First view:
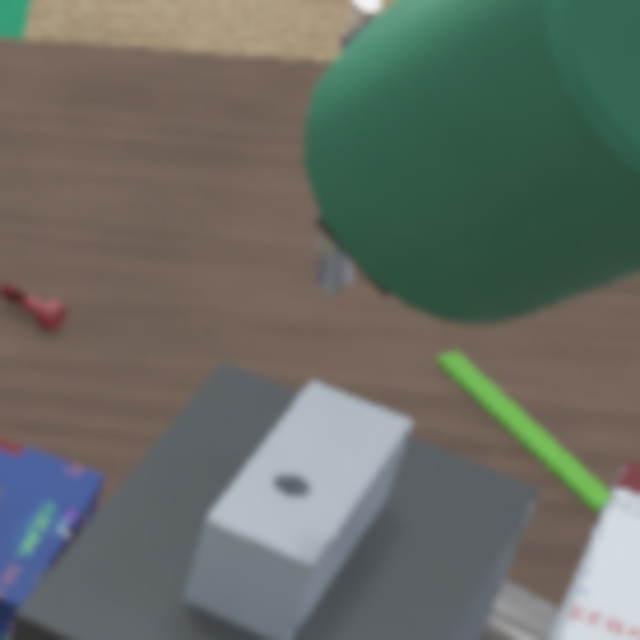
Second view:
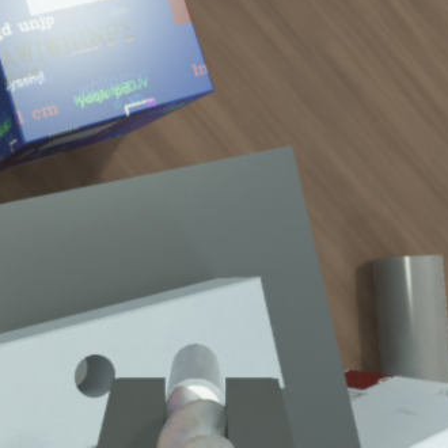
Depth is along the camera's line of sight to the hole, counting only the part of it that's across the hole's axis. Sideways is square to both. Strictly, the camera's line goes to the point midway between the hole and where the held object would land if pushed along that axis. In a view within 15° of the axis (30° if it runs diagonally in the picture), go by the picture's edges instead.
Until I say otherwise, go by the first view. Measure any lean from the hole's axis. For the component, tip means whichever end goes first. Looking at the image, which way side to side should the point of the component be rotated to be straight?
Left
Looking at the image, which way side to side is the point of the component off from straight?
Right
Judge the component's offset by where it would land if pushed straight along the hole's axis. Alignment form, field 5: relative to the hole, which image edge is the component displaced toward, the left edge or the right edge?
Left edge
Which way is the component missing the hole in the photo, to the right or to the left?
It's missing it to the left.
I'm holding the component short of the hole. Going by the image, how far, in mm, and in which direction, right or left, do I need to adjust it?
3.9 mm, right
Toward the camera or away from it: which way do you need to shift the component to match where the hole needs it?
Toward
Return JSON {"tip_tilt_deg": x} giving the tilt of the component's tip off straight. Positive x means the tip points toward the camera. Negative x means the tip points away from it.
{"tip_tilt_deg": -21}
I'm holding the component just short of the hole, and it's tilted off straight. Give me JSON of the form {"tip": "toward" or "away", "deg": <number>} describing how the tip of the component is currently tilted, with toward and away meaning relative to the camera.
{"tip": "away", "deg": 21}
